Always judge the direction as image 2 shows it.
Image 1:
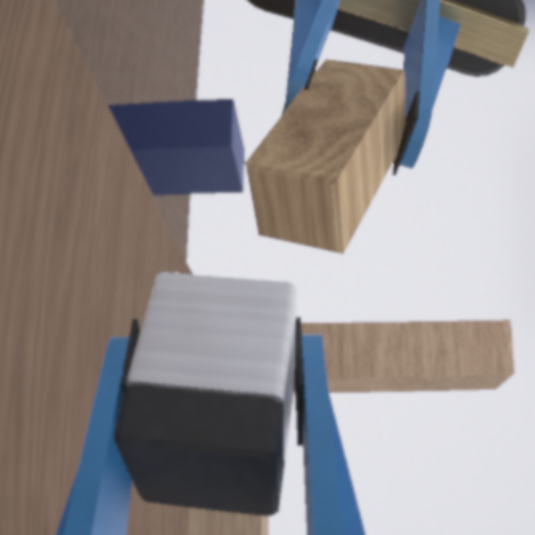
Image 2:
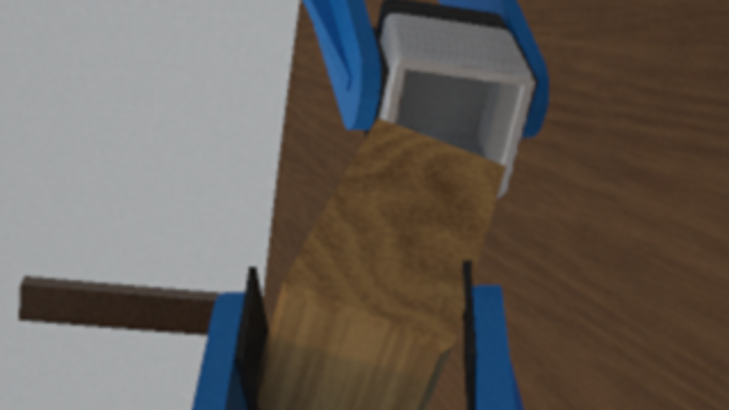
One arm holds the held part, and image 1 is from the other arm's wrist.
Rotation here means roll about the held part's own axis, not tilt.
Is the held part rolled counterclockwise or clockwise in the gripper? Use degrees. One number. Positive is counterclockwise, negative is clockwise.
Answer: -19.3
